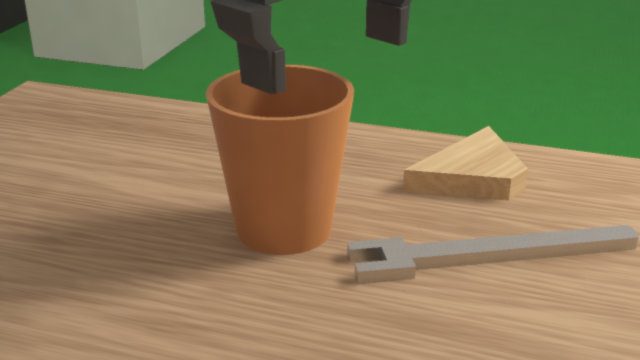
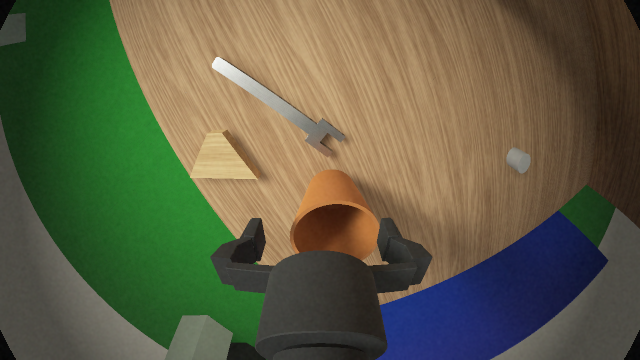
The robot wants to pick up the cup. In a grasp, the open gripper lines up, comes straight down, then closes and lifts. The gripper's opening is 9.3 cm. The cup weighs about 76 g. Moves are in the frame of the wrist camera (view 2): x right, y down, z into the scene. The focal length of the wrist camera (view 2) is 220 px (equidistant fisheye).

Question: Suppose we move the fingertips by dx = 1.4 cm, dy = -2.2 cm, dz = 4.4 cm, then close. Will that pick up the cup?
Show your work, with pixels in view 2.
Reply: Open fingertips: [288, 199] and [381, 199]
Their height above the table: 6.6 cm
Way in: clear.
The fingers overlap it by 2.9 cm from their tips.
Width at the pads: 7.7 cm
Once gripped, the pads press on it about 20° from head-on.
Weight: about 76 g
Center of mass: [333, 209], 2.8 cm horizontally from the middle of where it's gripped
The pads can hold that.
Answer: Yes

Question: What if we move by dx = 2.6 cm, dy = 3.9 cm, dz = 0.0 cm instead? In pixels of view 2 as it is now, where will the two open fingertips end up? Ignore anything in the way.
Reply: [297, 276] and [404, 272]

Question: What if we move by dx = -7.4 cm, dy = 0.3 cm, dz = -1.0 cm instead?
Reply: [181, 230] and [284, 237]

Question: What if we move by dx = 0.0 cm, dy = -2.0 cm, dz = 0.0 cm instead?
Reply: [263, 206] and [379, 206]

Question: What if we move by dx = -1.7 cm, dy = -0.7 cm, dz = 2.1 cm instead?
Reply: [251, 216] and [354, 217]
